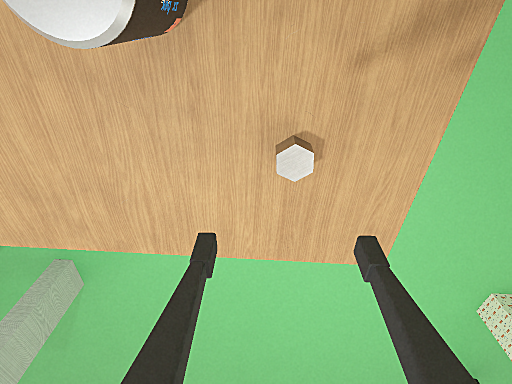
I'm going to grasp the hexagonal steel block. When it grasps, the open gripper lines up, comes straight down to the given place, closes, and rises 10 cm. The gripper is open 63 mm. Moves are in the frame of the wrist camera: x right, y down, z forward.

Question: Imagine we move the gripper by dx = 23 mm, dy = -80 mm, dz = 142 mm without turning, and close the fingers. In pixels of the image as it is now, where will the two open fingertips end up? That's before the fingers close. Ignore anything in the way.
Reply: (260, 134) and (324, 135)

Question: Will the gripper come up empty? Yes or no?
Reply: Yes

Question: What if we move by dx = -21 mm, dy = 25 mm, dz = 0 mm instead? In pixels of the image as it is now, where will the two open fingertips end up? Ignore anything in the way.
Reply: (170, 296) and (307, 300)

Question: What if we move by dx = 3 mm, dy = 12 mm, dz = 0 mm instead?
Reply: (222, 268) and (360, 271)
